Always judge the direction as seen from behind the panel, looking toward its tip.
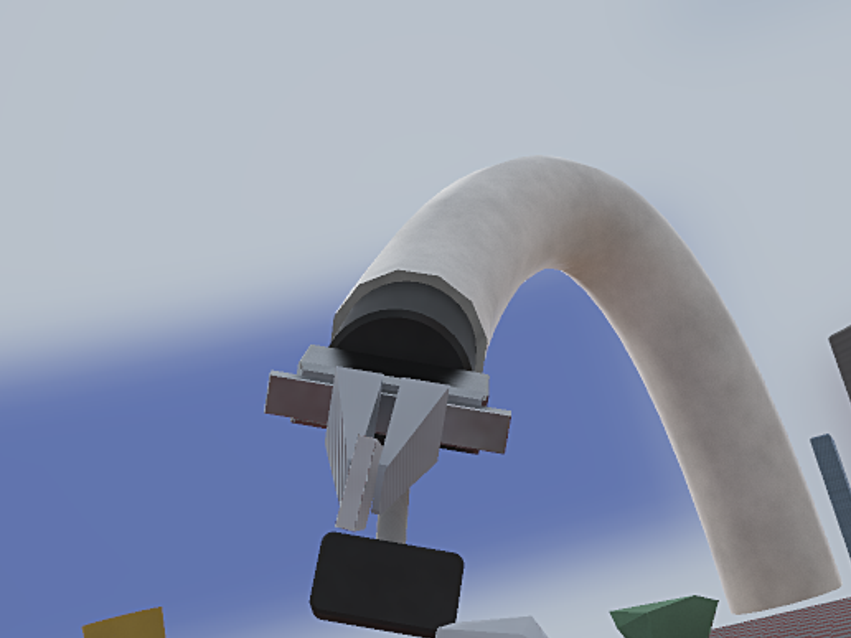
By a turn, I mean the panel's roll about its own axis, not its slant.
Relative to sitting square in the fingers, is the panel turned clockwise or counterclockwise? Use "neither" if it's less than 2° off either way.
counterclockwise
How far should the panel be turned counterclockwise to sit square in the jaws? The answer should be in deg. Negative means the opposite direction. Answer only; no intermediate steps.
-4
